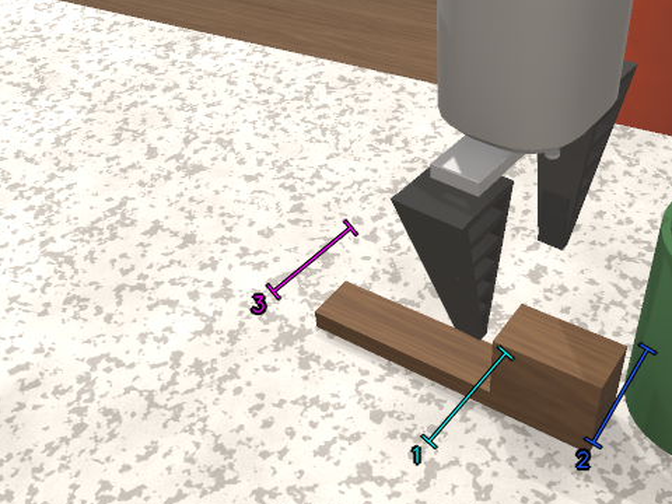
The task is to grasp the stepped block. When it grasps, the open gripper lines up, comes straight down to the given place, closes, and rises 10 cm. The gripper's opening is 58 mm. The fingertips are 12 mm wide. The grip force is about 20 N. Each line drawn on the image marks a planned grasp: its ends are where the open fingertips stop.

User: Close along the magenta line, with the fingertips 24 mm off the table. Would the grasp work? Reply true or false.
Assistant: false
